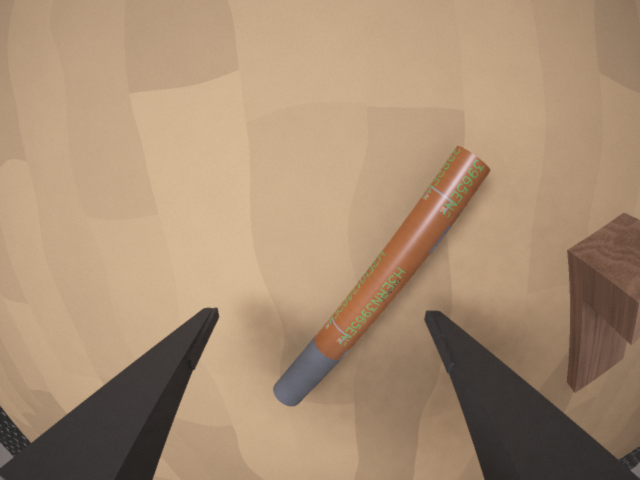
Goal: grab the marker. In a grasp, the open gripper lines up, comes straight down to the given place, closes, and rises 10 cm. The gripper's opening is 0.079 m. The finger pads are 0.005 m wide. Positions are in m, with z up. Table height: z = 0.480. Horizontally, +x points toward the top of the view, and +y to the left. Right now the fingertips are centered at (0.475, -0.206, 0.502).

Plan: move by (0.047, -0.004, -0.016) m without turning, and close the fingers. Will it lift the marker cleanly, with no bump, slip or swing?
No
